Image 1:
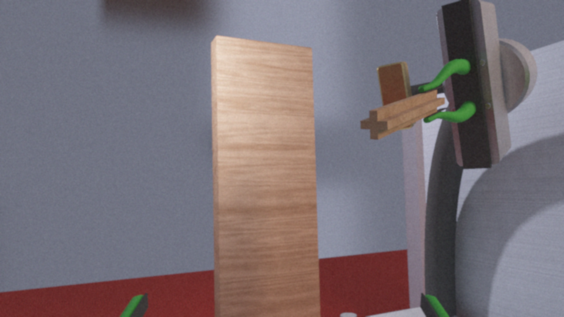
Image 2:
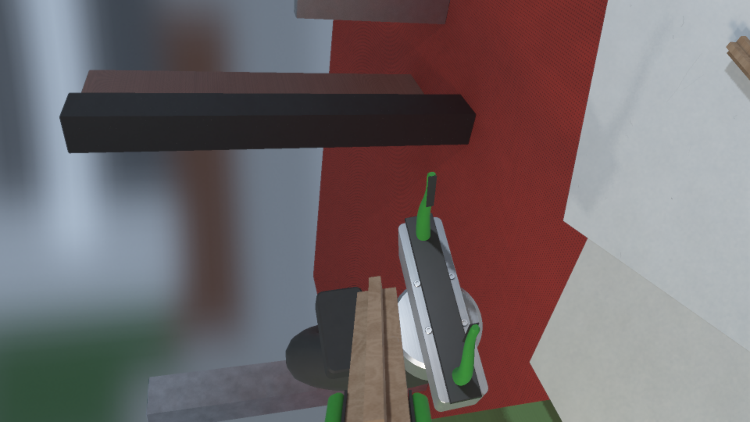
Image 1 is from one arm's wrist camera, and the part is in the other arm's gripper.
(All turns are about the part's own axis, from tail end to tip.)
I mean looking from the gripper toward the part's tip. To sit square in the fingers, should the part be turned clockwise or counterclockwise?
clockwise
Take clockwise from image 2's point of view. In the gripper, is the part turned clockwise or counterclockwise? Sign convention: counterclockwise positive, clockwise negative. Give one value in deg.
8
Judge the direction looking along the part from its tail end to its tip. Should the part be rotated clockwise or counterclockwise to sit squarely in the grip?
clockwise
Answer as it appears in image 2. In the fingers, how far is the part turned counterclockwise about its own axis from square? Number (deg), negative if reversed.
8
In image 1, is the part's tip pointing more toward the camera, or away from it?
toward
